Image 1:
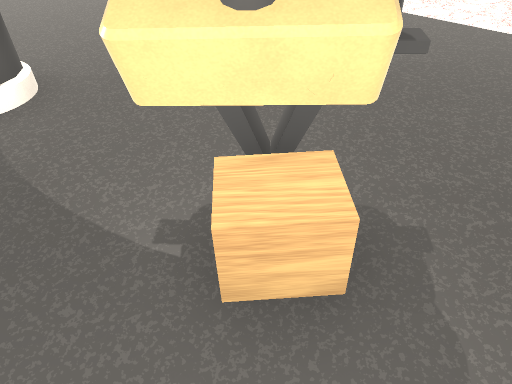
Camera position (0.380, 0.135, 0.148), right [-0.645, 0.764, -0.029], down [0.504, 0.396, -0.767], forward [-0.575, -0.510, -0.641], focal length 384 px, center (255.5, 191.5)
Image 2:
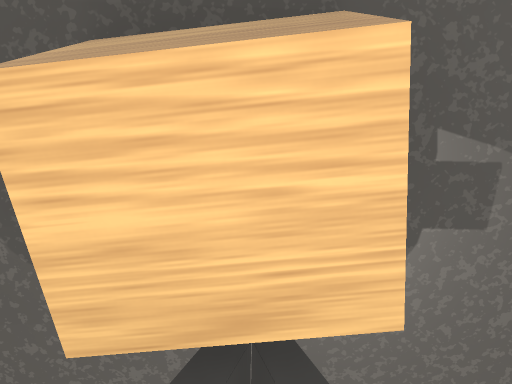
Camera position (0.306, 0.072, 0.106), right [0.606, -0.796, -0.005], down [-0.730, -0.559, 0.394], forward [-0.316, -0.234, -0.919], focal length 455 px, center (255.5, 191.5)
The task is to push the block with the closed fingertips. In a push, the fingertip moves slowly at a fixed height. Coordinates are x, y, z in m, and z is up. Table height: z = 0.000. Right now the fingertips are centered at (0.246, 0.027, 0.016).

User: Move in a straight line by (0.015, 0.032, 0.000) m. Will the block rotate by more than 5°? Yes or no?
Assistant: Yes
